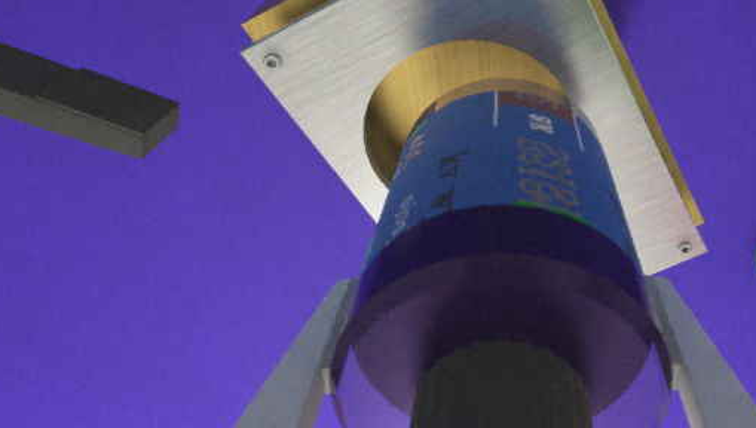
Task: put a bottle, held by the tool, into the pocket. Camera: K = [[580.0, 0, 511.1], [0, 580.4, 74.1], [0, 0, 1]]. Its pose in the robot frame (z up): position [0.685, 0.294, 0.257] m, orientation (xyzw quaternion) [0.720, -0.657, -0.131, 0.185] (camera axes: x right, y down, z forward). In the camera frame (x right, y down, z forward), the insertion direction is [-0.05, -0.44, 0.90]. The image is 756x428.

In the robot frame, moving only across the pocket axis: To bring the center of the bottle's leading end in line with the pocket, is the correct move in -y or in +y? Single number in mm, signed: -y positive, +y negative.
-7.6

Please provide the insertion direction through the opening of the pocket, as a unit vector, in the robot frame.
[0.00, 0.00, -1.00]

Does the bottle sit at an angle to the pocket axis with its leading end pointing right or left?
Right

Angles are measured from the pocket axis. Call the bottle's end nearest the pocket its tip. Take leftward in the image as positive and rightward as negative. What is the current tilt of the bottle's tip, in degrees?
-3°

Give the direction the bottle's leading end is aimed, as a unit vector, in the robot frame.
[-0.08, -0.05, -1.00]

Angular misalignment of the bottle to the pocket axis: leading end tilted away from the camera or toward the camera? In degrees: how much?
Away, 5°

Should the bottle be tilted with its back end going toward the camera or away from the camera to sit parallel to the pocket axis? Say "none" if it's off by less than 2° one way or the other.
Away
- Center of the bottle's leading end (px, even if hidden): (503, 167)
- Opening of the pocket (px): (470, 138)
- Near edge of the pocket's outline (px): (466, 40)
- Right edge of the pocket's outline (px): (575, 134)
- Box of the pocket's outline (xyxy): [363, 40, 575, 220]
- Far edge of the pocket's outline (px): (473, 221)
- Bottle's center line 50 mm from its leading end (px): (502, 339)
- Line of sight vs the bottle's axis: 30°
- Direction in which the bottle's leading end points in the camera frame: [-0.01, -0.36, 0.93]
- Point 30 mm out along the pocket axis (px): (469, 217)
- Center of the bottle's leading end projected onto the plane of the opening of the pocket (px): (501, 138)
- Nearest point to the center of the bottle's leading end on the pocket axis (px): (469, 167)
